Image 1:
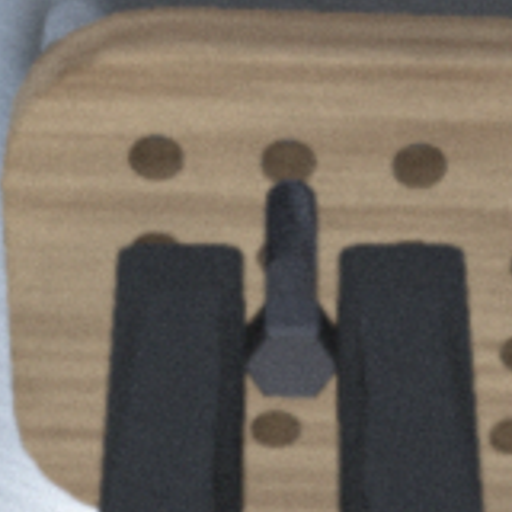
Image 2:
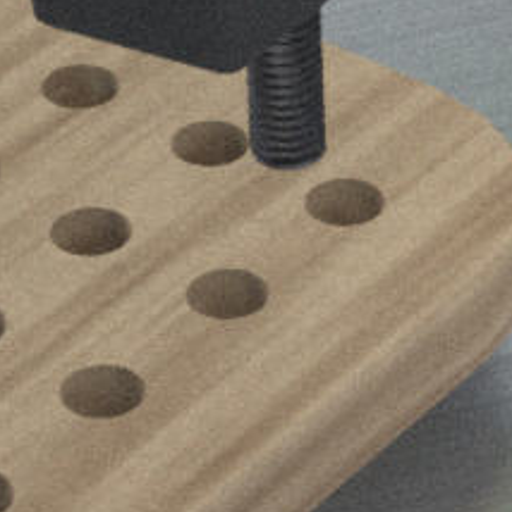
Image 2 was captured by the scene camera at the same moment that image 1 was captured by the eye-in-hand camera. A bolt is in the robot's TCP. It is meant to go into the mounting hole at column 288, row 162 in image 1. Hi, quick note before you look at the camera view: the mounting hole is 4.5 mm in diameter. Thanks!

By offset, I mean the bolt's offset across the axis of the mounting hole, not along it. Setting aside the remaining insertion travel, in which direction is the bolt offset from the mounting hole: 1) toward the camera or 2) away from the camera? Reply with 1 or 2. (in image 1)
1
